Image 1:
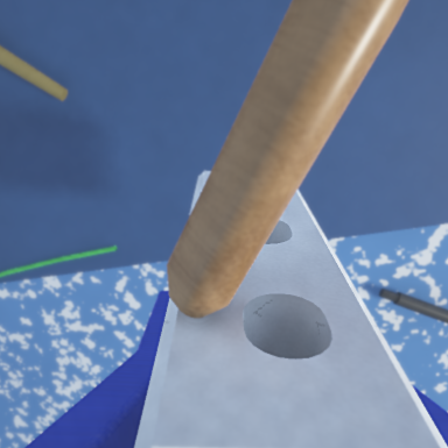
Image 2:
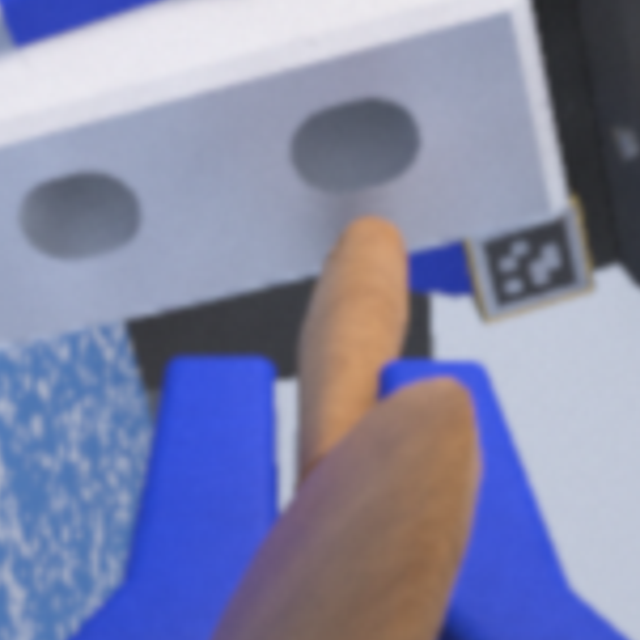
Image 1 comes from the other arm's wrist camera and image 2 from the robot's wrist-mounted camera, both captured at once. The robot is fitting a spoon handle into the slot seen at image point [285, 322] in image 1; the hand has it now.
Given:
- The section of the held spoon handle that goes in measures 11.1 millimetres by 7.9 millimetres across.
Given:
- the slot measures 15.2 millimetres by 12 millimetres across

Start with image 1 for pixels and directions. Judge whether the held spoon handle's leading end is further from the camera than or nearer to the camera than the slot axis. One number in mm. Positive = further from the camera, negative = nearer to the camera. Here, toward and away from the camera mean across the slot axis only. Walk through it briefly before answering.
Image 1: leading end at (187, 302), slot at (285, 322)
Image 2: leading end at (364, 255), slot at (355, 146)
Let g be the gap along the axis, d the offset away from image 1's camera, and s the offset to the right in image 1
s ≈ -14.2 mm
In image 1 it looks 0.8 mm out along the axis: 0.81 g + 0.58 d + 0.09 s = 0.8
In image 2 it looks -0.7 mm across the axis (right is positive): -1.0 d - 0.07 s = -0.7
Solving: g = 1.4 mm, d = 1.7 mm
So: 1.7
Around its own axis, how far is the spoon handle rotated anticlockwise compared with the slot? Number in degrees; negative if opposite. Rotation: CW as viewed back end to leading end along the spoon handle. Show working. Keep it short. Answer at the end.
Across its leading end, its midline runs from (175, 288) to (199, 318)
Matched to the slot, that would run from (189, 290) to (185, 316)
So it's rolled about 42° anticlockwise
So: 42
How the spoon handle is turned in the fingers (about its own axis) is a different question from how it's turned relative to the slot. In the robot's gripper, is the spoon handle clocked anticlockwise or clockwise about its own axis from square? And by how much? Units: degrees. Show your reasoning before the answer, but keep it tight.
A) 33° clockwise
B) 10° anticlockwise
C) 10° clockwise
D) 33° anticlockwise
Across its leading end, its midline runs from (175, 288) to (199, 318)
Square in the fingers, that would run from (167, 291) to (206, 314)
So it's rolled about 33° clockwise
So: A
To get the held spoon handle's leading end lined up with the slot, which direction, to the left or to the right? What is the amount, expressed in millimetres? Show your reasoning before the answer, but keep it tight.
Leading end at (187, 302), slot at (285, 322)
Gap along the axis ≈ 1.4 mm
Pushed straight in, it lands at (187, 310)
Its miss has a component of 98.4 px to the left
Scale that way ≈ 6.91 px/mm
Offset = 98.4 / 6.91 = 14.2 mm
So: right, 14.2 mm
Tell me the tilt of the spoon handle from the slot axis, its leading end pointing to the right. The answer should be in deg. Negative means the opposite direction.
-25
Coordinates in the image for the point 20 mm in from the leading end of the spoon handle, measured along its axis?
(251, 182)
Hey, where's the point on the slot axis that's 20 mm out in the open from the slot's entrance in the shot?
(300, 184)
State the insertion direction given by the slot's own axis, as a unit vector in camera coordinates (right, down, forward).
[0.00, 0.89, 0.46]
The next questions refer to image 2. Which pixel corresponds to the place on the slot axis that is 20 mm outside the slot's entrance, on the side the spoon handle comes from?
(369, 243)
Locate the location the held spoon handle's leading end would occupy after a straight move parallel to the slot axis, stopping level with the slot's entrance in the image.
(363, 248)
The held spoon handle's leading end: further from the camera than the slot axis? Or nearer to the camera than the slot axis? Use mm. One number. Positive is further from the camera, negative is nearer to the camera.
14.3
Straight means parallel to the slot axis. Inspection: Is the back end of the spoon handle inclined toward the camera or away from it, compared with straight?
The back end is inclined 25° toward the camera.
